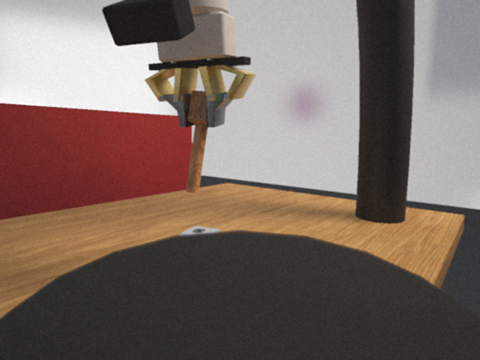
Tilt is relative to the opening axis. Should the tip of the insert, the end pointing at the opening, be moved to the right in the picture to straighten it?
Yes

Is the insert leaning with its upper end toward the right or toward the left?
Its upper end is leaning toward the right.

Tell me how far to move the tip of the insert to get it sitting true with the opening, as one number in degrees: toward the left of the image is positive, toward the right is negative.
-8°

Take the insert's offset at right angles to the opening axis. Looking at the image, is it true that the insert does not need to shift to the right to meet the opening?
No

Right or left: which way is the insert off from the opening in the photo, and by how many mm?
Left, 5.9 mm

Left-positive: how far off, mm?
5.9 mm

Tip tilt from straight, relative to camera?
5° toward the camera.

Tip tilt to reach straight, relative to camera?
5° away from the camera.

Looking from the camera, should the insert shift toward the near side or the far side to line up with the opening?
Far side
